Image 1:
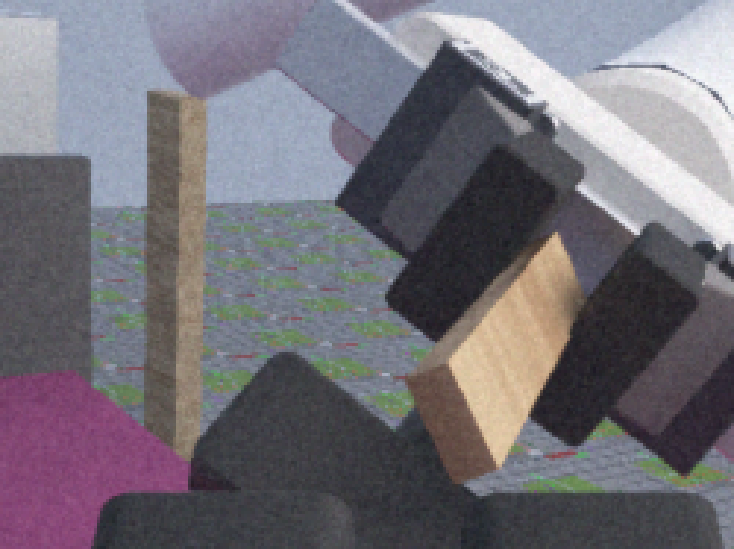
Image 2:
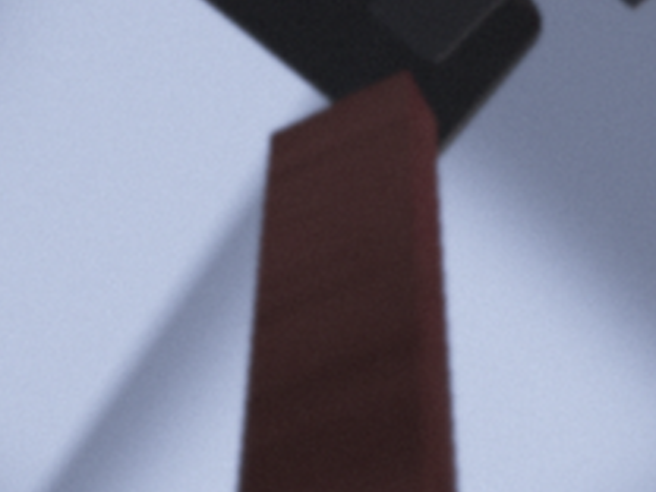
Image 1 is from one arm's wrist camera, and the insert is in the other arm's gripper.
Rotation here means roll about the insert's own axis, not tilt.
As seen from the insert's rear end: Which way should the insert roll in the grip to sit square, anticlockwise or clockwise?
Clockwise
